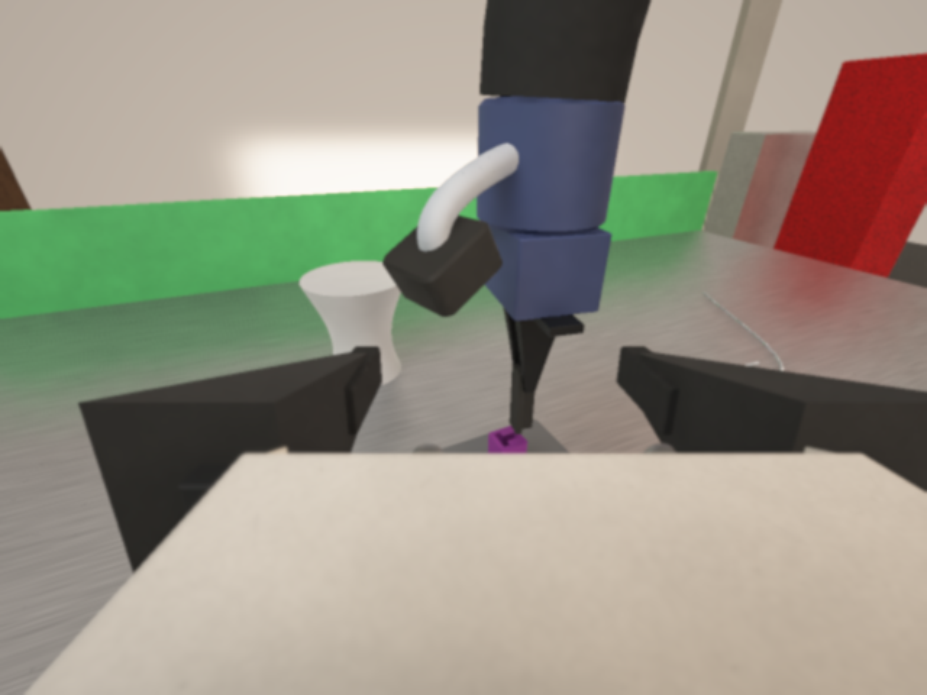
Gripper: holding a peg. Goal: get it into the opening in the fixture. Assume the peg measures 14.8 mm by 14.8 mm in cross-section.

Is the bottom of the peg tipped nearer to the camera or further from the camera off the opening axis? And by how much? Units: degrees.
2° nearer
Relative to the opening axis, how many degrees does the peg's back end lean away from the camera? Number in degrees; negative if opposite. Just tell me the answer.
2
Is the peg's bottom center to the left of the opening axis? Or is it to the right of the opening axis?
Right
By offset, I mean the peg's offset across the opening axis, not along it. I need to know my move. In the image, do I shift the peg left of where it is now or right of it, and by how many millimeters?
Left of it, 9.8 mm
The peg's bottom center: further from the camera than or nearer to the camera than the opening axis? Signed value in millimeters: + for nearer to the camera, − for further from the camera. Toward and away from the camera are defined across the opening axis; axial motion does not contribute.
-7.4
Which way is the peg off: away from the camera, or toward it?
away
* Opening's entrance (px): (507, 437)
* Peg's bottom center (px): (521, 427)
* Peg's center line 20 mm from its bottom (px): (523, 406)
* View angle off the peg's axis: 52°
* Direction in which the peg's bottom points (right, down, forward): [0.01, 0.89, 0.46]
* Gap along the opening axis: 4.7 mm
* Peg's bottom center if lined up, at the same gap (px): (508, 432)
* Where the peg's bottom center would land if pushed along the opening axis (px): (521, 432)
